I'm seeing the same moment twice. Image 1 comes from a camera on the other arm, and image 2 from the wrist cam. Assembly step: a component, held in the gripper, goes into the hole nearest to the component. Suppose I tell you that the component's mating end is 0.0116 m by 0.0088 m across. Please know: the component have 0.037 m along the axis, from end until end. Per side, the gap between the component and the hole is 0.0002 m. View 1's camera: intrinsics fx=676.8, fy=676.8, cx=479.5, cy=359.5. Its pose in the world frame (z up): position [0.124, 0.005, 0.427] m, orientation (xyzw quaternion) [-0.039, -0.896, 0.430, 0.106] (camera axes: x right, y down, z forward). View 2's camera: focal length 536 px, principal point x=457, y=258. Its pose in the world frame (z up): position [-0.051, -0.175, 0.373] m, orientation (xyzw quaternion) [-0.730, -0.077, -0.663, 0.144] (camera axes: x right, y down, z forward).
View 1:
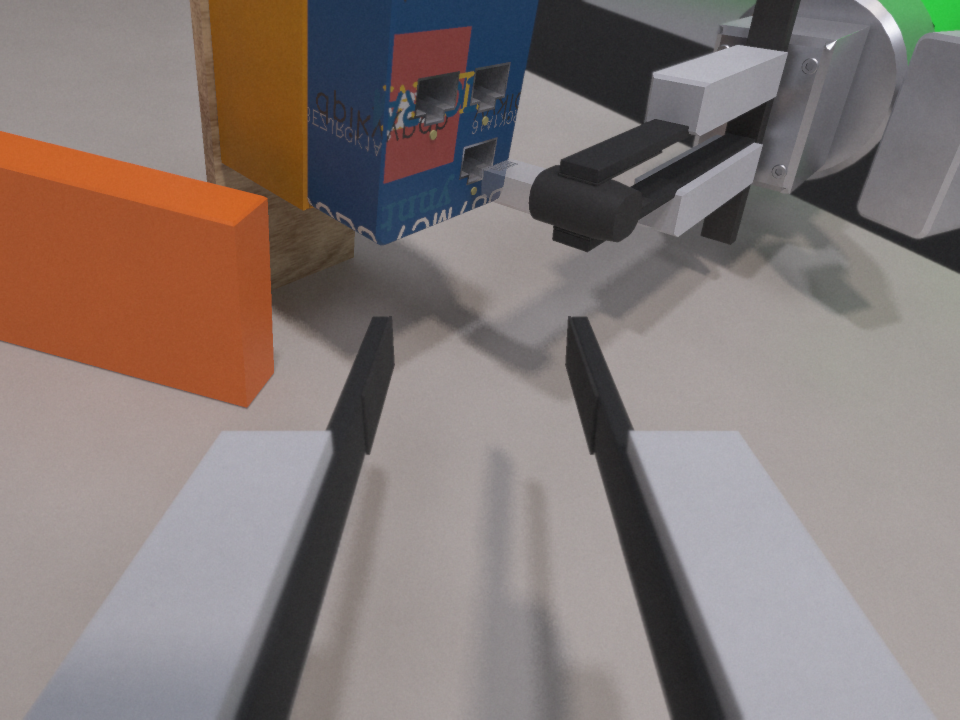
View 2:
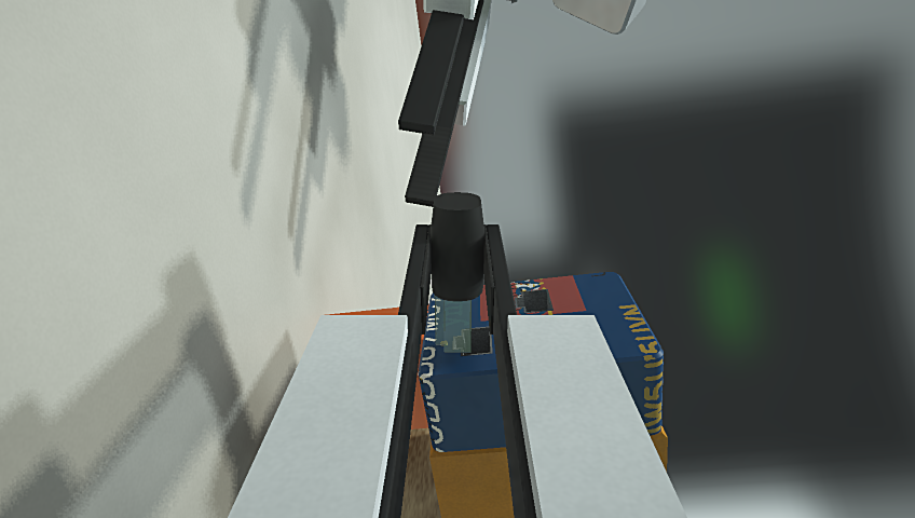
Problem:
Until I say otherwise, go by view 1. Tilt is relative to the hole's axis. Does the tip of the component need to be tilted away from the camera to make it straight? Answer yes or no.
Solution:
no
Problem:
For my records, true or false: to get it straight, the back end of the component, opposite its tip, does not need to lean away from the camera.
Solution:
False
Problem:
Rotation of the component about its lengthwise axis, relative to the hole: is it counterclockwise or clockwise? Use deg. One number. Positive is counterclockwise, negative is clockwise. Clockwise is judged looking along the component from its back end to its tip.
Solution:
2
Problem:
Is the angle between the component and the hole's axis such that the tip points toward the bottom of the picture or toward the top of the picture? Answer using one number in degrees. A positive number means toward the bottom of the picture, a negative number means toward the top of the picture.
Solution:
7
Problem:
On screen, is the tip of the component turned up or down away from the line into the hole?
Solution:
down
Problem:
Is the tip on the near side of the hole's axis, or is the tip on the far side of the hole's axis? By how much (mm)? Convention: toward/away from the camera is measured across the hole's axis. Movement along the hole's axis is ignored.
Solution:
Far side, 6 mm
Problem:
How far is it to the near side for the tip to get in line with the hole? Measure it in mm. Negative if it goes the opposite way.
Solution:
6
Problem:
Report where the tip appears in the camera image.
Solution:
x=495, y=176
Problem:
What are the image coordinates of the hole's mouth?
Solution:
x=478, y=158
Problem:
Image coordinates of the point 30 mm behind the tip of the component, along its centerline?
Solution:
x=600, y=208
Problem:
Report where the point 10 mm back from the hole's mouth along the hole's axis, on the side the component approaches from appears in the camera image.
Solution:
x=510, y=173
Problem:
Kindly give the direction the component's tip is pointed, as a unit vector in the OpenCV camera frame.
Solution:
[-0.79, -0.37, 0.49]
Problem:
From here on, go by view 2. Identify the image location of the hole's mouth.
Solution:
x=476, y=340
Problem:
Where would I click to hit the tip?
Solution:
x=457, y=340
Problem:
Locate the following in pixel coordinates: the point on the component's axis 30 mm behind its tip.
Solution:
x=457, y=230
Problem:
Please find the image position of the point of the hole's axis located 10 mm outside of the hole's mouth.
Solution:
x=471, y=307
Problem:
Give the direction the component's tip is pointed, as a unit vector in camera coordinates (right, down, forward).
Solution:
[0.00, 0.91, 0.41]
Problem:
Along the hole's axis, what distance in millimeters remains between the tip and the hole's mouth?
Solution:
3 mm
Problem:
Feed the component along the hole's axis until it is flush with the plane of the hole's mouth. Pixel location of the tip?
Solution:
x=459, y=350
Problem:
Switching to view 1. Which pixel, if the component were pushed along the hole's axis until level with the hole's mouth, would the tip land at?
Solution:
x=485, y=172
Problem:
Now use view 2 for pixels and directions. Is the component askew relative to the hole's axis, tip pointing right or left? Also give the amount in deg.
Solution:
Left, 7°
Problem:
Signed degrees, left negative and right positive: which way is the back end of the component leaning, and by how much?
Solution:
+7°
